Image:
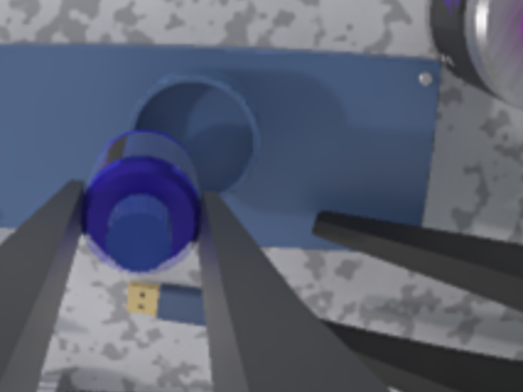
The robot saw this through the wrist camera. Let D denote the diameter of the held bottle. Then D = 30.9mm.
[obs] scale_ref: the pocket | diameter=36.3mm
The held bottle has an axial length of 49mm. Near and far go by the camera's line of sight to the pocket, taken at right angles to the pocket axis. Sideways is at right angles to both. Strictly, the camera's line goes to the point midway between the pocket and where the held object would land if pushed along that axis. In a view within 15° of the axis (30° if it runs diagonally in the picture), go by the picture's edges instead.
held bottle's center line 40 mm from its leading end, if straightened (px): [116, 224]
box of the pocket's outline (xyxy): [133, 81, 253, 198]
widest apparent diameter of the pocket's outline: 121 px
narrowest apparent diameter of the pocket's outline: 116 px
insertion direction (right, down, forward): [0.19, -0.28, 0.94]
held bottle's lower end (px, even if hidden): [144, 177]
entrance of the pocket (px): [192, 141]
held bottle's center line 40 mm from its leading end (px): [140, 227]
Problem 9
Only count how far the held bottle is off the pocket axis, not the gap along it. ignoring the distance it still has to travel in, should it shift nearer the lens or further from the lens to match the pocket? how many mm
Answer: nearer the lens, 16.3 mm
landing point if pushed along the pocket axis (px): [145, 175]
